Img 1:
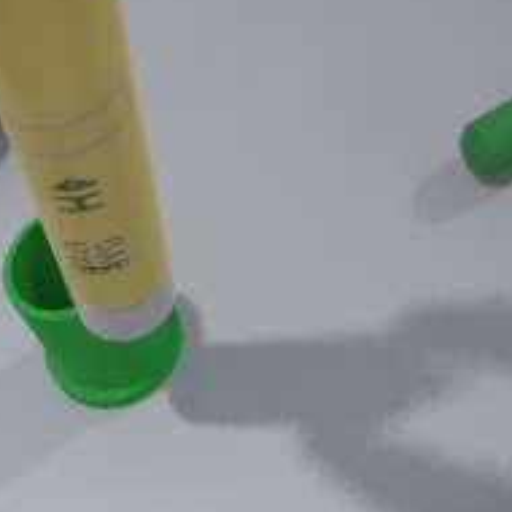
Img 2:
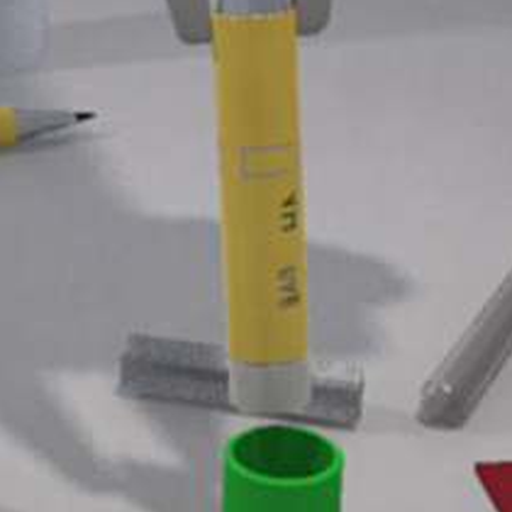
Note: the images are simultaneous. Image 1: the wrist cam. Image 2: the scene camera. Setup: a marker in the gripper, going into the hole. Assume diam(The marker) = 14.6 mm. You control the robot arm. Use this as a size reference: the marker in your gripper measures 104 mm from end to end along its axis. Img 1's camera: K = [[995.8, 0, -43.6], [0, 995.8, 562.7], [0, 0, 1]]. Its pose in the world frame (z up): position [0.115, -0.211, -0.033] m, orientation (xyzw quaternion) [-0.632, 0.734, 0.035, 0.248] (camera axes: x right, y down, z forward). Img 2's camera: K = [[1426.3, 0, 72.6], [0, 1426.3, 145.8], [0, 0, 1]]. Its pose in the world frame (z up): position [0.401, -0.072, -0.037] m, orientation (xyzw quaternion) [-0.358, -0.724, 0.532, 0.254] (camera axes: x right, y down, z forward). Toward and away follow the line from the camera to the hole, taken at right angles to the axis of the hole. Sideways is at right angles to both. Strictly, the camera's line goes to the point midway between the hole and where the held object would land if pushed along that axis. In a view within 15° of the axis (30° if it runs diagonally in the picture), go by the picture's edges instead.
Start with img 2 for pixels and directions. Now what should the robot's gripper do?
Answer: Tilt the marker's tail end 4° right and 6° toward the camera, pivoting on its lower end. Move the marker 2.4 mm right and 14.1 mm toward the camera. Then guide it straight in.
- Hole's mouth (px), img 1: (63, 259)
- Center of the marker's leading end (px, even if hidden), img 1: (126, 298)
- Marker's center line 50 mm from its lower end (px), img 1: (55, 58)
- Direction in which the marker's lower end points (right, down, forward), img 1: [0.30, 0.24, 0.92]
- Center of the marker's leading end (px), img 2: (270, 403)
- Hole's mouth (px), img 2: (283, 452)
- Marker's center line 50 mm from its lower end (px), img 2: (258, 134)
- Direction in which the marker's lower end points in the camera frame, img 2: [0.07, 0.98, 0.20]
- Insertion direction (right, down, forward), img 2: [0.01, 0.95, 0.30]
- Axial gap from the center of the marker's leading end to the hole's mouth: 1.8 mm
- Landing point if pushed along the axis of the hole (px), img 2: (270, 412)
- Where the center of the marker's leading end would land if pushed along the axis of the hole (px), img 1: (129, 304)
